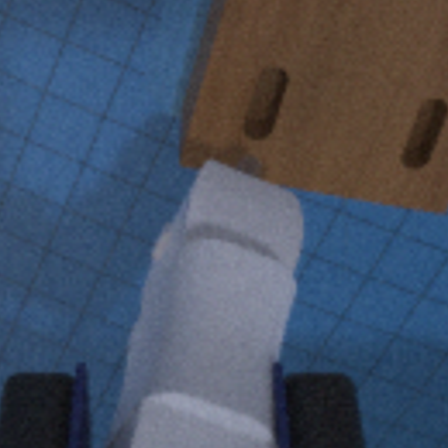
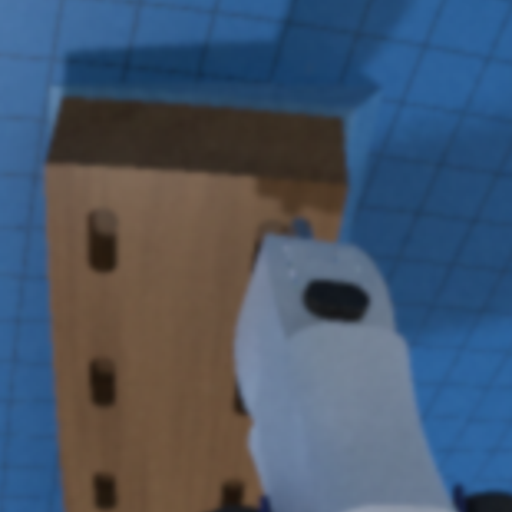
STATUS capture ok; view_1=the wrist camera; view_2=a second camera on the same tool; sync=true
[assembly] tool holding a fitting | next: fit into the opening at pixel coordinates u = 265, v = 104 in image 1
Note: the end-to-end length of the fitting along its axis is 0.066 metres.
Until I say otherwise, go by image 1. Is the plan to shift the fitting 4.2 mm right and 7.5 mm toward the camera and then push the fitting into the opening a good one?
No. Swing the fitting's tail end 7.6° right, pivoting on its tip. Turn it 8.7° counterclockwise, as seen from its tail end. Then make that move, and slide it straight in.
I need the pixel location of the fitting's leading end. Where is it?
(238, 183)
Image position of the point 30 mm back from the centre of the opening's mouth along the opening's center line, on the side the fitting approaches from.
(274, 237)
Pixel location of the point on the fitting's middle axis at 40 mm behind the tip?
(193, 397)
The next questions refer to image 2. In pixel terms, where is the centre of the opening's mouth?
(268, 252)
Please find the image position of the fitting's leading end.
(290, 248)
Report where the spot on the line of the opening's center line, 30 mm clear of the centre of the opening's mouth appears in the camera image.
(270, 418)
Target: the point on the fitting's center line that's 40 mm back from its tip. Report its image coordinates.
(348, 493)
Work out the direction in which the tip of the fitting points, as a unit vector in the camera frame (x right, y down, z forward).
[-0.18, -0.77, 0.61]
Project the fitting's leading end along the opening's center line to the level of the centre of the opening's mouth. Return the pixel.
(289, 207)
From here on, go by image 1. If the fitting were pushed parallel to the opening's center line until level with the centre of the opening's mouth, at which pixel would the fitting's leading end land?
(237, 149)
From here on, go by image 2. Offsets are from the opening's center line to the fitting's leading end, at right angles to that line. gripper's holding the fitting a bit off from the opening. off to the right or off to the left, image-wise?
to the right
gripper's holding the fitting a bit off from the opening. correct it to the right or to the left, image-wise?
to the left
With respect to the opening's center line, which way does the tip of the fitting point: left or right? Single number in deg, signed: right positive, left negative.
-7.4
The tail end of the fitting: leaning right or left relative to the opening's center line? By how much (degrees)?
Right, 7.4°
